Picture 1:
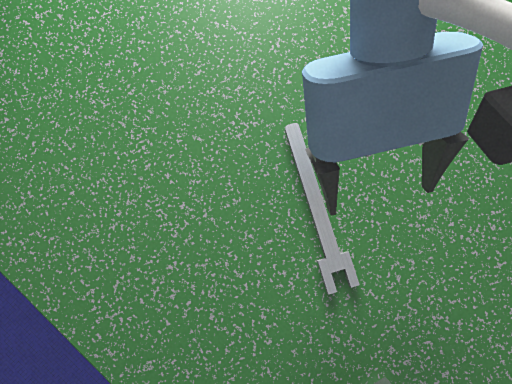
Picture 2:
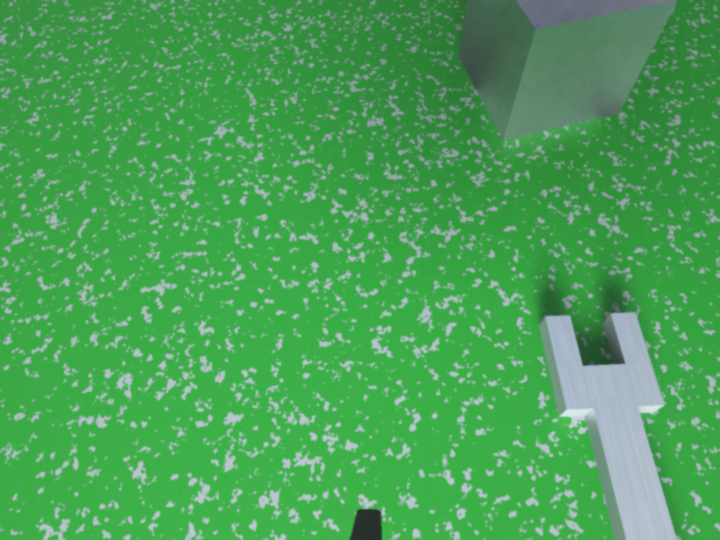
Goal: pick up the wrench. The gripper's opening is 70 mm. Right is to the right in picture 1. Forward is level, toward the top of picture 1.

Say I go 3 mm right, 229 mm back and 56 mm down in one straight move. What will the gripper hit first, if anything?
The steel cube
